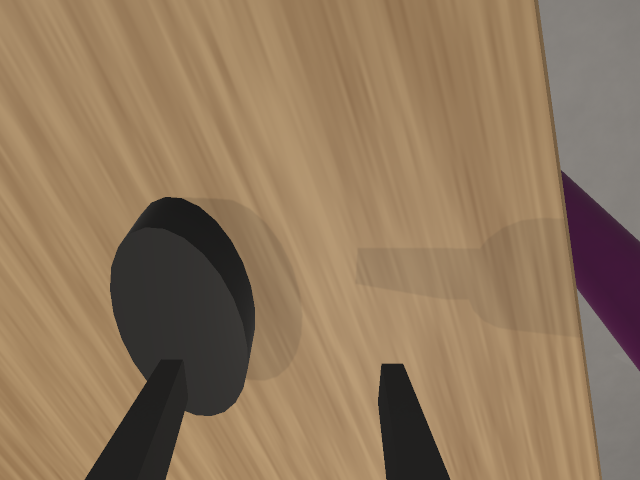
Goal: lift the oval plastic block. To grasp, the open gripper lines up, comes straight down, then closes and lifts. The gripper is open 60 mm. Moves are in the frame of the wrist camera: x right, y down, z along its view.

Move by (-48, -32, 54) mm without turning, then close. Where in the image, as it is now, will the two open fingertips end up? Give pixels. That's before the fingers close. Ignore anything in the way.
(102, 265) and (249, 268)

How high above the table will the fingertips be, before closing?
15 mm

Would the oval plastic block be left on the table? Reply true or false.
false

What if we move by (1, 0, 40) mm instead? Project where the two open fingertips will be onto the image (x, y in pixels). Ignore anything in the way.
(215, 351) and (371, 354)
